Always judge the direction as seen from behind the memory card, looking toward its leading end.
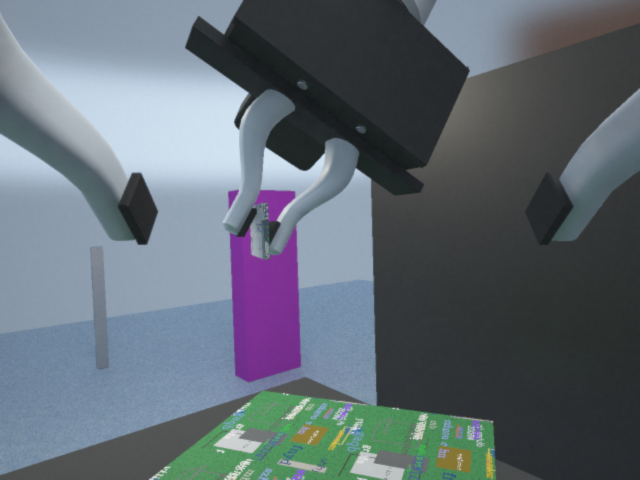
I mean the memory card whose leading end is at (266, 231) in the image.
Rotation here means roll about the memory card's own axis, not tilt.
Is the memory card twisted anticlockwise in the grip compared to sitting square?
no
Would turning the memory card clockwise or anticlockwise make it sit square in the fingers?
anticlockwise
